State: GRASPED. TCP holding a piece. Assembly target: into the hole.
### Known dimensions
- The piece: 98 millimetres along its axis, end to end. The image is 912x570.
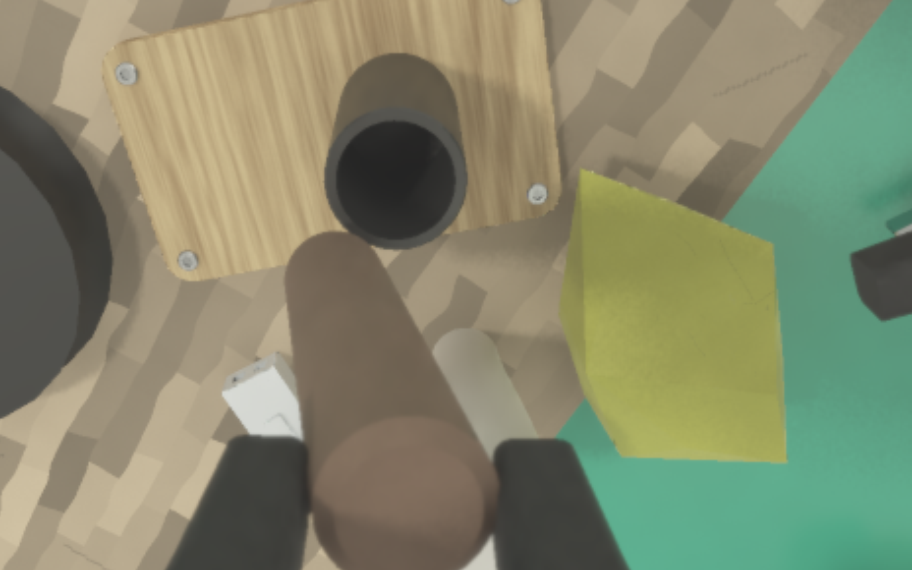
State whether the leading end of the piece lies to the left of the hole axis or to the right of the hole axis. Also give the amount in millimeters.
9.0 mm left

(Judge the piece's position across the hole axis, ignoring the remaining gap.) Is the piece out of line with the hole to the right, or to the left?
left

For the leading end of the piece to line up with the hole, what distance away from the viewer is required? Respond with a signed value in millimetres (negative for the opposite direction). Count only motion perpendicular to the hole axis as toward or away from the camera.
-16.1

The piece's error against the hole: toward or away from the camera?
Away

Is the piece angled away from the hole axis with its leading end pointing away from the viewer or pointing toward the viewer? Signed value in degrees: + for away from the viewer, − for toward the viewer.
11

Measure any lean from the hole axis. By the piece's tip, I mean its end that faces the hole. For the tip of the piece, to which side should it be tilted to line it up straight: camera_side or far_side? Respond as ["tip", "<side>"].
["tip", "camera_side"]
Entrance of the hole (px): (395, 182)
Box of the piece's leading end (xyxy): [295, 240, 372, 317]
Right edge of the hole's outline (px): (455, 189)
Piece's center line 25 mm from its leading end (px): (345, 314)
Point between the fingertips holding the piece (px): (400, 481)
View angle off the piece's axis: 13 deg
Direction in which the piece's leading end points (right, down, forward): [-0.13, -0.40, 0.91]
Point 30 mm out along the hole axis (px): (393, 244)
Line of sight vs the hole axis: 17 deg
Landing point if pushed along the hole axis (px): (336, 263)
